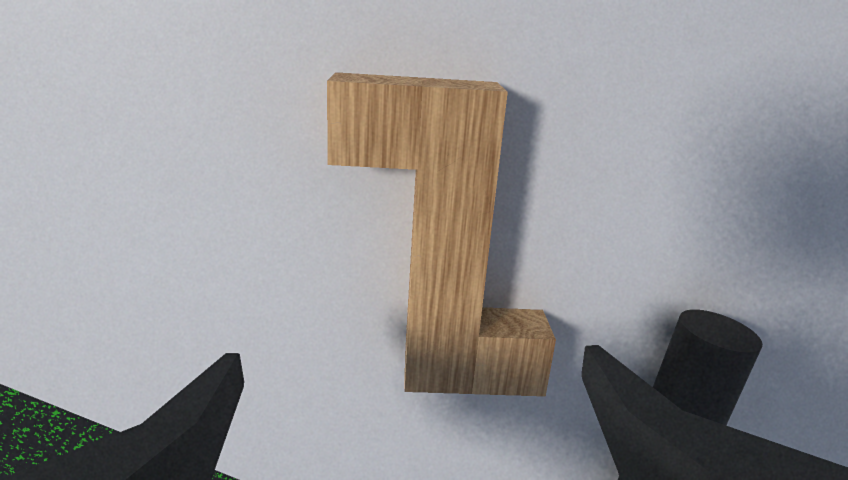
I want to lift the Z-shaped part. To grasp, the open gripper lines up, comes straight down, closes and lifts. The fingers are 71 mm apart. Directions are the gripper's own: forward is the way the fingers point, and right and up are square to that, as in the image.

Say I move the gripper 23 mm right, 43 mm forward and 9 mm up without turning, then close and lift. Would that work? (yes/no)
yes

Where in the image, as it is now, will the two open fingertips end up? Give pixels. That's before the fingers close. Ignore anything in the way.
(365, 242) and (623, 238)

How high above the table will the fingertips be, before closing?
4 mm
